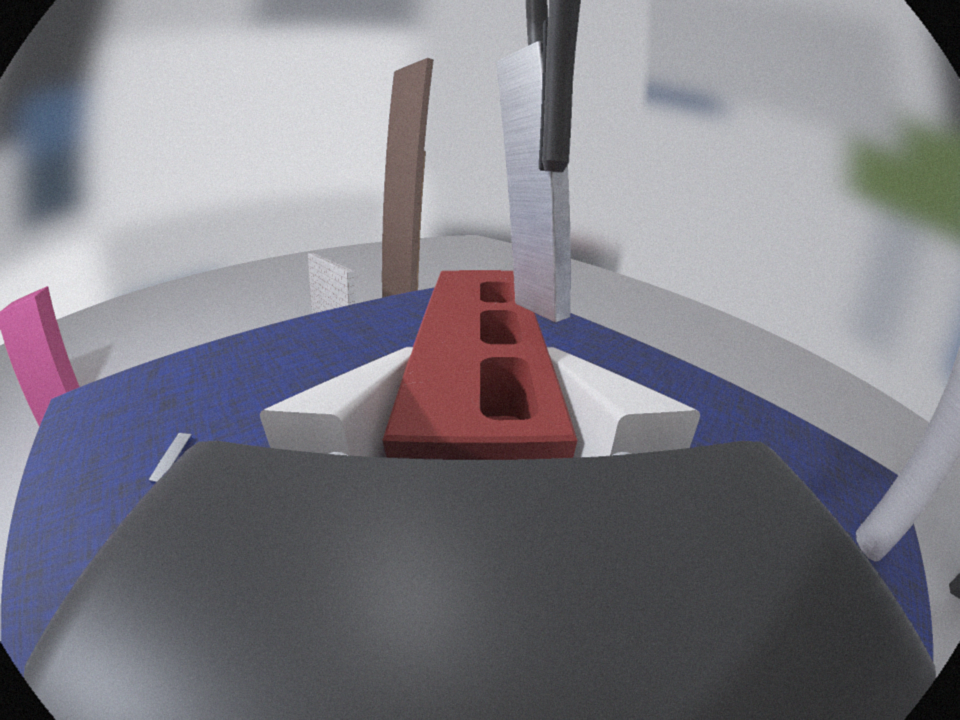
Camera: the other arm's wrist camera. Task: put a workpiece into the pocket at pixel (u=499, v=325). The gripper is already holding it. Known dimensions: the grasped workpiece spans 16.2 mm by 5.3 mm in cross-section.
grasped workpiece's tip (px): (541, 309)
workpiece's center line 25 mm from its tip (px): (537, 208)
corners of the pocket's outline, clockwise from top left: (479, 309), (515, 310), (524, 344), (479, 344)
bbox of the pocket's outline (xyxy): [479, 309, 524, 344]
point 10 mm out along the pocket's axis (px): (500, 290)
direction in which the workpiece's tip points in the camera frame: [0.09, 0.87, 0.49]
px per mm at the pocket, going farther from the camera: 1.6
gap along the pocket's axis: 6.7 mm
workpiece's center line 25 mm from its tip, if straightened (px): (548, 208)
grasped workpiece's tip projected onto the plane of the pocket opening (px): (539, 334)
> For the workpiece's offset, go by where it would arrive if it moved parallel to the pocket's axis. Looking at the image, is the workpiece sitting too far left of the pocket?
No
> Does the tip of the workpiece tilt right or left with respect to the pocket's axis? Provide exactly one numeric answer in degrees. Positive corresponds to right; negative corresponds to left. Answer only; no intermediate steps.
+5
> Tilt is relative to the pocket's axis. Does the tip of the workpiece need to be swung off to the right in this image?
No.
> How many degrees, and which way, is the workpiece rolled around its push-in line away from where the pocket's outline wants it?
30° counterclockwise.
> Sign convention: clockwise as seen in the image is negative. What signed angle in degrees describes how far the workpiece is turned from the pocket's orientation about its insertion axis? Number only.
30
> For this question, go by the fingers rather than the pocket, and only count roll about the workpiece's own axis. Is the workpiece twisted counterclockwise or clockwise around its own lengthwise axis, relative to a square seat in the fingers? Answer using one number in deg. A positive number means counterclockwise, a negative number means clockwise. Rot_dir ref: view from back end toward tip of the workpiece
+30
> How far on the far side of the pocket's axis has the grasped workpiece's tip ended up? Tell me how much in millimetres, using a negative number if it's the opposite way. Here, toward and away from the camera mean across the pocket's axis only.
-3.8
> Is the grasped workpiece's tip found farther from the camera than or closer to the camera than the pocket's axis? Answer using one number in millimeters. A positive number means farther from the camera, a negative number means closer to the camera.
-3.8
